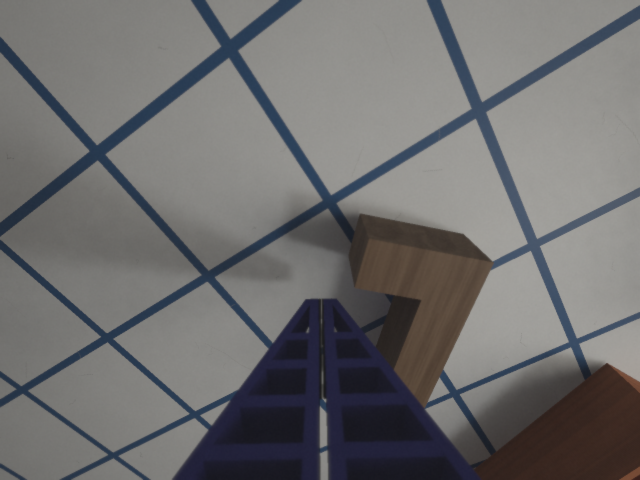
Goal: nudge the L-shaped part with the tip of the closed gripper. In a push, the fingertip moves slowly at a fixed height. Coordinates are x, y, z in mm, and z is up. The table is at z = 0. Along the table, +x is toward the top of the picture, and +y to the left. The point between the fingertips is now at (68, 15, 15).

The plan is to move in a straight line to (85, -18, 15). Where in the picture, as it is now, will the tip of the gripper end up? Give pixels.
(419, 265)

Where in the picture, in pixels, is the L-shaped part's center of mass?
(411, 313)

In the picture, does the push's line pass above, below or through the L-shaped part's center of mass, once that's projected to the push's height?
Above it

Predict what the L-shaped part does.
It slides, and turns clockwise by about 30° (seen from above).
